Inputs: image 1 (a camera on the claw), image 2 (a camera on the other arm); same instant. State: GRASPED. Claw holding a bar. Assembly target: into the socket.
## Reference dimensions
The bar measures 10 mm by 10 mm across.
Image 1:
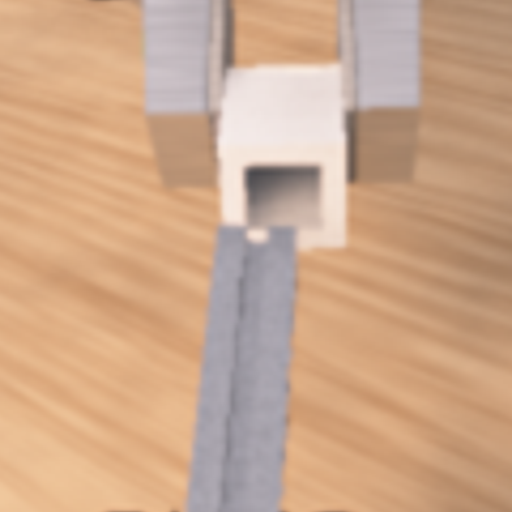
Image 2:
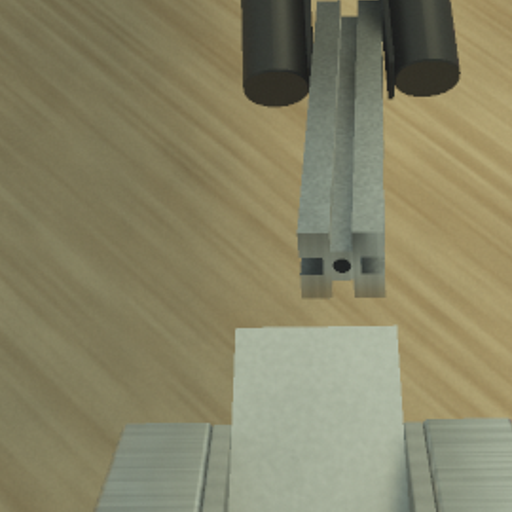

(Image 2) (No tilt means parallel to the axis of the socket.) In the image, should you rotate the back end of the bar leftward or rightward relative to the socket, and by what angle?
Leftward, 2.8°

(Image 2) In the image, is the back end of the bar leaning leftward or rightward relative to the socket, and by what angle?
Rightward, 2.8°

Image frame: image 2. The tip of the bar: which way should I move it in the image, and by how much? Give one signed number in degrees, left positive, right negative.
-2.8°

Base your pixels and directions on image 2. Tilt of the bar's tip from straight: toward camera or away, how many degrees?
Toward, 15.6°

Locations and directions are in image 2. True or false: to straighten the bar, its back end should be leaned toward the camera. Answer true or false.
true

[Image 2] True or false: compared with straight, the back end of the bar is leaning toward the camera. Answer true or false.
false

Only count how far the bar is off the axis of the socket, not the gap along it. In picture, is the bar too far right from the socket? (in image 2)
Yes

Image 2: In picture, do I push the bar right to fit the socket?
No
